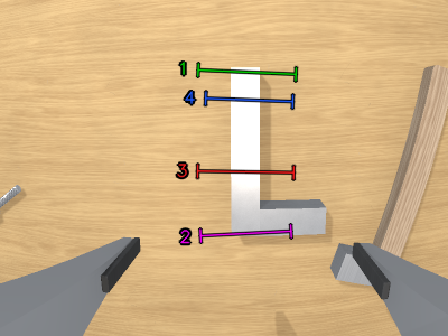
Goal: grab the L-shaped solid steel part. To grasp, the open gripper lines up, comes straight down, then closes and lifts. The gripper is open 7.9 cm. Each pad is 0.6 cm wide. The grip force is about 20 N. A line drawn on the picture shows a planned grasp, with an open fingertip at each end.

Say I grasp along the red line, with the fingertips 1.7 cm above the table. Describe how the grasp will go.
It's held firmly, and lifts cleanly.
